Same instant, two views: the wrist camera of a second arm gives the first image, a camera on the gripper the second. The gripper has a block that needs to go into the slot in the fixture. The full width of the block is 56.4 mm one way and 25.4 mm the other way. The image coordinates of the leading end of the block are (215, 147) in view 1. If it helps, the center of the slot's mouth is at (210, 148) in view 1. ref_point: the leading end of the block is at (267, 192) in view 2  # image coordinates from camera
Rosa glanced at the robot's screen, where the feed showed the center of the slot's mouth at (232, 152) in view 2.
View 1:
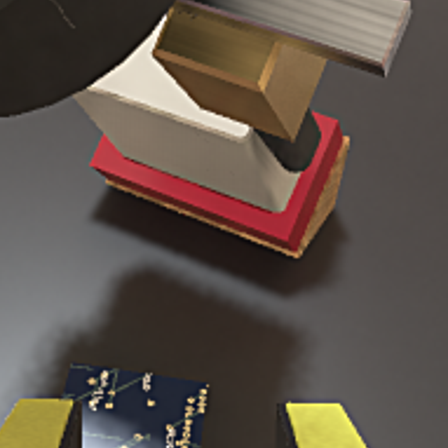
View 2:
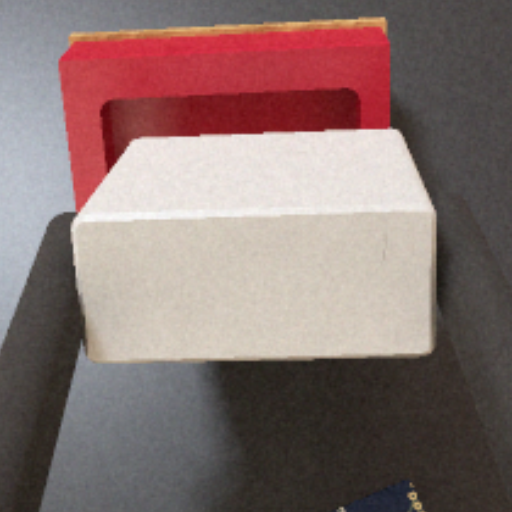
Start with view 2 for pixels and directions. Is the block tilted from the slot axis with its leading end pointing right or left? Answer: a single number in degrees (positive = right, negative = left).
2

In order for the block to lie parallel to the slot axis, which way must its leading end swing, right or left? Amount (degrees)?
Left, 2°
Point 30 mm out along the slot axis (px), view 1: (188, 119)
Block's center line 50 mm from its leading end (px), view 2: (256, 270)

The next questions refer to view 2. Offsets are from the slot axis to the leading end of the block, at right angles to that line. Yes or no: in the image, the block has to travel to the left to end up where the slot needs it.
Yes

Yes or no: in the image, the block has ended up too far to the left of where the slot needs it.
No
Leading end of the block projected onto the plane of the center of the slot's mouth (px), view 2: (267, 164)
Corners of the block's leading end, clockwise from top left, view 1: (153, 88), (312, 142), (280, 212), (122, 153)

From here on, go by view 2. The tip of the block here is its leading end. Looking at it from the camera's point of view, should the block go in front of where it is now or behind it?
front
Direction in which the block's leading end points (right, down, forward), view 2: [0.06, -0.32, 0.95]

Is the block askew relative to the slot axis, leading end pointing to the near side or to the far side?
Far side
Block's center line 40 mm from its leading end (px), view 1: (183, 94)
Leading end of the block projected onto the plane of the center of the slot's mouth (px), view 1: (227, 164)
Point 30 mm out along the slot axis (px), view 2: (227, 196)
